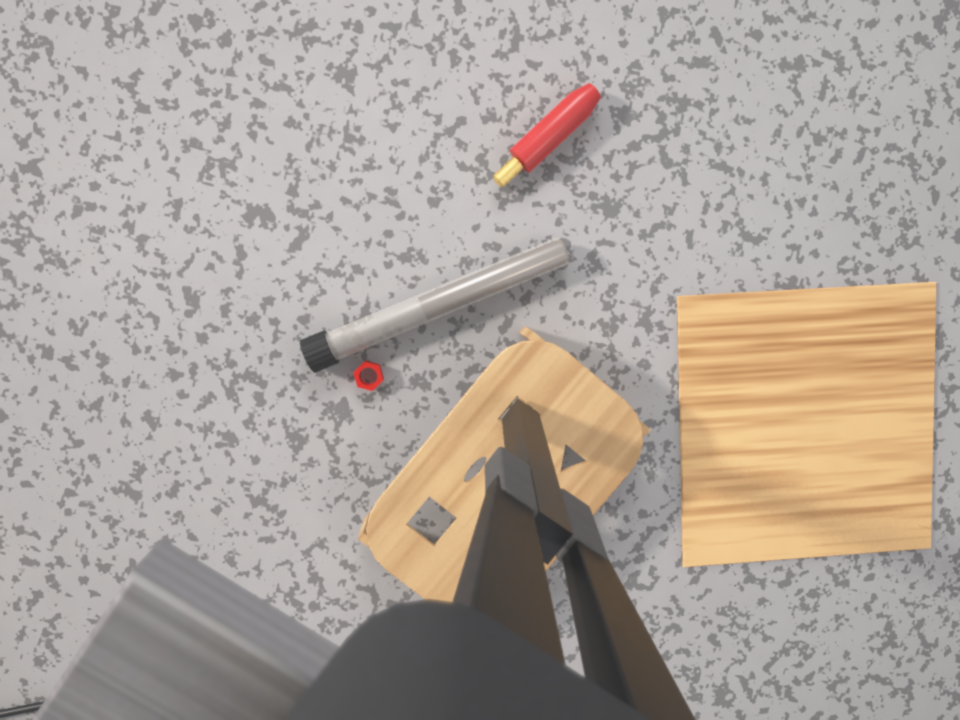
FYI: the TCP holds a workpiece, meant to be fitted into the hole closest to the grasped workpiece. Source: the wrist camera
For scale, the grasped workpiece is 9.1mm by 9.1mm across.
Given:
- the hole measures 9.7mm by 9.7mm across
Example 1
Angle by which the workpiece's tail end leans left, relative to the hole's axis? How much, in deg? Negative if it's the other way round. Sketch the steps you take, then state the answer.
Leading end at [520, 416]
50 mm back along its center line: [531, 472]
If it were straight, that would be at [542, 451]
The difference has a component of 11.0 px left
At about 3.71 px/mm, that's 11.0 / 3.71 = 3.0 mm
Its tail end leans asin(3.0 / 50) = 3° that way, so its leading end points right
=> +3
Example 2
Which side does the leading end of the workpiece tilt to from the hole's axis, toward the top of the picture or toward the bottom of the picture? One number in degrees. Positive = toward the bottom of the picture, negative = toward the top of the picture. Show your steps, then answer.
Leading end at [520, 416]
50 mm back along its center line: [531, 472]
If it were straight, that would be at [542, 451]
The difference has a component of 21.4 px toward the bottom of the picture
At about 3.65 px/mm, that's 21.4 / 3.65 = 5.9 mm
Its tail end leans asin(5.9 / 50) = 7° that way, so its leading end points toward the top of the picture
=> -7
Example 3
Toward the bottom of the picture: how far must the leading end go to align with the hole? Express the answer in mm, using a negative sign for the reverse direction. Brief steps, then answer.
Leading end at [520, 416], hole at [519, 417]
Gap along the axis ≈ 1.9 mm
Pushed straight in, it lands at [519, 415]
Its miss has a component of 2.0 px toward the top of the picture
Scale that way ≈ 2.88 px/mm
Offset = 2.0 / 2.88 = 0.7 mm
=> +0.7
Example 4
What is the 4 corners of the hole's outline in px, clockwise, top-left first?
[517, 397], [538, 415], [520, 436], [499, 419]
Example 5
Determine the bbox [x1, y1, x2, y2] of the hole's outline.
[499, 397, 538, 436]
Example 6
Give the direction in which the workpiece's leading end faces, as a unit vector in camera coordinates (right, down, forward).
[0.00, -0.22, 0.97]
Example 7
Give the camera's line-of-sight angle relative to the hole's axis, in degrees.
13
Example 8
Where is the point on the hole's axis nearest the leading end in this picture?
[519, 418]
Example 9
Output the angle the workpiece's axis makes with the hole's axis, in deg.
8
